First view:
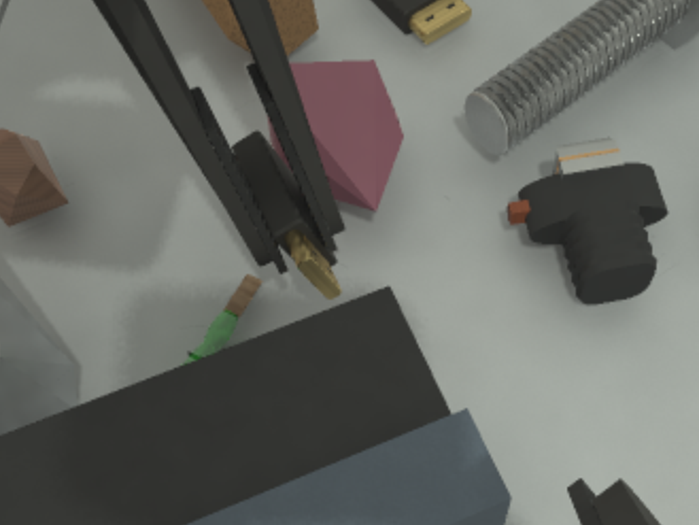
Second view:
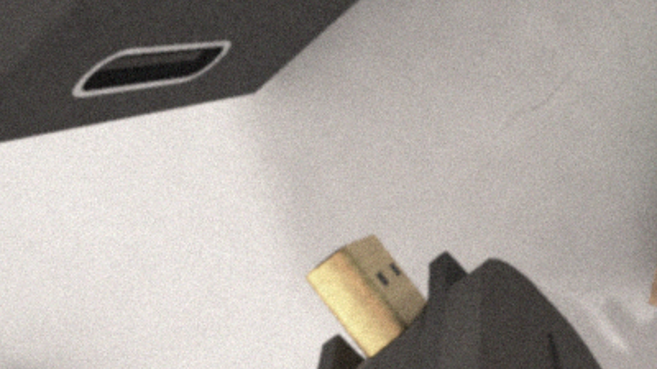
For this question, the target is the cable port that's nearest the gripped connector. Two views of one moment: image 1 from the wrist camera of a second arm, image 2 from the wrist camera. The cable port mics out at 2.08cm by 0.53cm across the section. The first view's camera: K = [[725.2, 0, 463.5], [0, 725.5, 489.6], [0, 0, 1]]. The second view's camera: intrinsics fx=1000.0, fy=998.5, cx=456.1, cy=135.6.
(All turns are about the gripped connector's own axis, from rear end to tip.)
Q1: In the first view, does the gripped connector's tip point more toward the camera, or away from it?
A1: Toward

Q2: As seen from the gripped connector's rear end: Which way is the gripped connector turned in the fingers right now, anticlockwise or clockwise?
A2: Clockwise

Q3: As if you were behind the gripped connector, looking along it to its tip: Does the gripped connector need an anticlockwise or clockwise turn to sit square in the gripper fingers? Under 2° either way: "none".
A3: Anticlockwise
